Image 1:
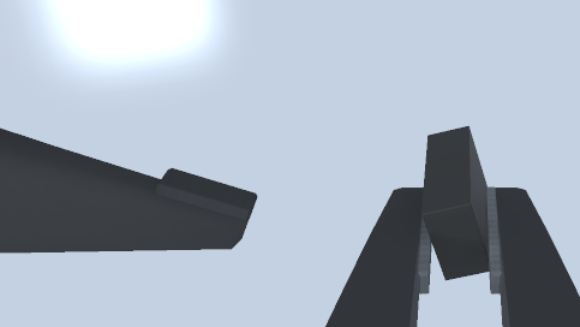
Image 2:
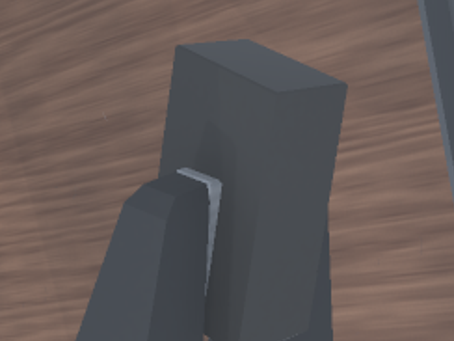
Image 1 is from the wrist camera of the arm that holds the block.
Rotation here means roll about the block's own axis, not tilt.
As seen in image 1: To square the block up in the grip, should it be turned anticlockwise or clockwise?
clockwise
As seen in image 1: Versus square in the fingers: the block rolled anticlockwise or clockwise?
anticlockwise
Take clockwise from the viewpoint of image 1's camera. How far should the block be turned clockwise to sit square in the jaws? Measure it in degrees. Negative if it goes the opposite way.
15
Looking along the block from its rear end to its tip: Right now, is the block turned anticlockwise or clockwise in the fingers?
anticlockwise
